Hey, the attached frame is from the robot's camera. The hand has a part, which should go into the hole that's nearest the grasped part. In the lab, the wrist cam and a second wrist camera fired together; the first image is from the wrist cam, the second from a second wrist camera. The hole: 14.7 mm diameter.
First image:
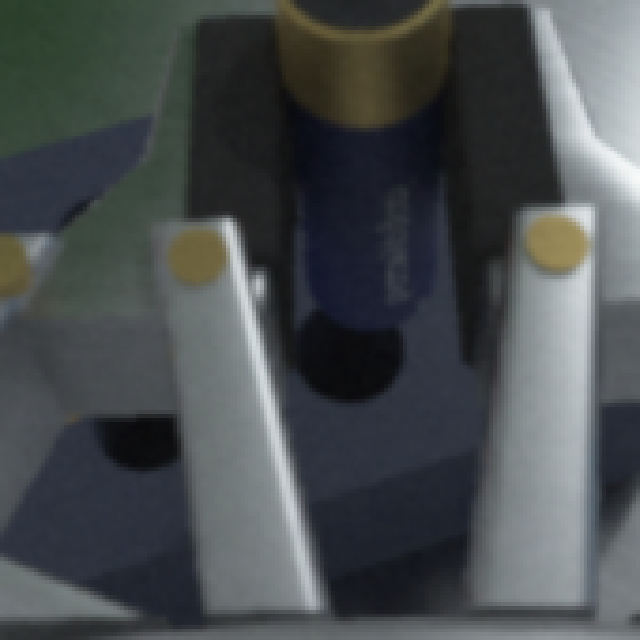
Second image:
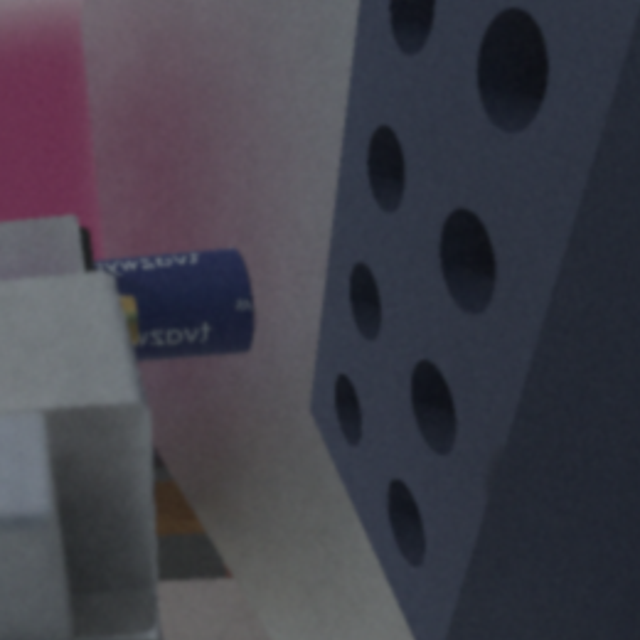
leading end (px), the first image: (369, 271)
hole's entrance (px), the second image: (466, 261)
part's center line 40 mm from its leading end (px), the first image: (363, 46)
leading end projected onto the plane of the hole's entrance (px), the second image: (490, 278)
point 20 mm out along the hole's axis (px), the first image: (344, 277)
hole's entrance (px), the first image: (348, 349)
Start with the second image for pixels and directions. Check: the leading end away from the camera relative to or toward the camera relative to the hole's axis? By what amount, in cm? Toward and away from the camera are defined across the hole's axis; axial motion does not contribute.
toward, 0.55 cm
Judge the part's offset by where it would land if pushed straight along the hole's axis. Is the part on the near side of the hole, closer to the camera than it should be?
Yes
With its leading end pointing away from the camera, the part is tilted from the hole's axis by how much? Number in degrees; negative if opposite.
0
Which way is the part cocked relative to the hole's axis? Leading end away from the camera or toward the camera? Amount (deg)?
0°
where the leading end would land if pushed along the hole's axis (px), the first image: (373, 387)
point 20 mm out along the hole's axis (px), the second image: (314, 274)
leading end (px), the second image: (241, 299)
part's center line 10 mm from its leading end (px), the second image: (166, 306)
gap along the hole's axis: 3.14 cm
